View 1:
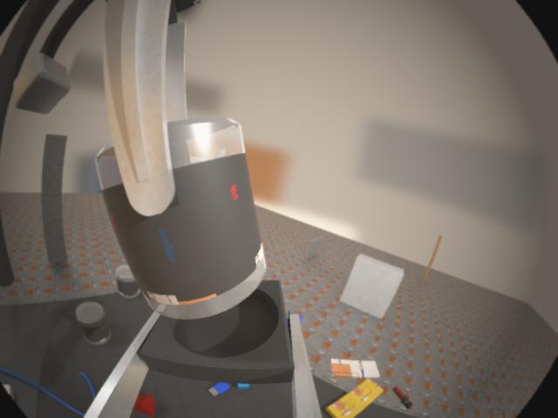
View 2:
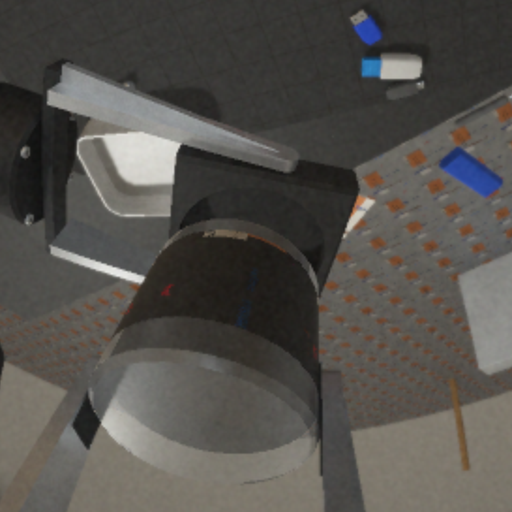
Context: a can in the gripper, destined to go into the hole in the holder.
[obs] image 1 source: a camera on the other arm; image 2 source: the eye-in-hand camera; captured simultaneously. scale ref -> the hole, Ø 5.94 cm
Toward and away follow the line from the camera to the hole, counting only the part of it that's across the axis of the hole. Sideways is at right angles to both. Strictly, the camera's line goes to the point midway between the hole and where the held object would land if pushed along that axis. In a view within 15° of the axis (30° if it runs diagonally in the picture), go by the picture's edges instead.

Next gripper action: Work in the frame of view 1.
Swing the can's back end 9 degrees right, pivoting on its leading end. Move the can 5.3 mm right and 2.5 mm to the far side. Then push it straight in.
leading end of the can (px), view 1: (204, 276)
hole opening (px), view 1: (222, 313)
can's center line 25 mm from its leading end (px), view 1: (187, 225)
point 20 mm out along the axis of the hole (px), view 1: (217, 283)
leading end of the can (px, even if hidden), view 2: (235, 288)
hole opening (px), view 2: (250, 250)
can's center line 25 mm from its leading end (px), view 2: (222, 337)
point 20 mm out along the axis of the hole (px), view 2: (246, 285)
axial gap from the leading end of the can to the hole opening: 26.4 mm
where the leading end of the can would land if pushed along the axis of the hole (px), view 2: (242, 240)
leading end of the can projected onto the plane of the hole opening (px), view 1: (213, 318)

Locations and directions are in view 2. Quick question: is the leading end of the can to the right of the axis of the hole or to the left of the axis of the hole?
left

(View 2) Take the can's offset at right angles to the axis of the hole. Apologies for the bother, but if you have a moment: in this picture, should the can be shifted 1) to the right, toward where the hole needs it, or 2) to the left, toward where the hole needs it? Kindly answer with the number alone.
1
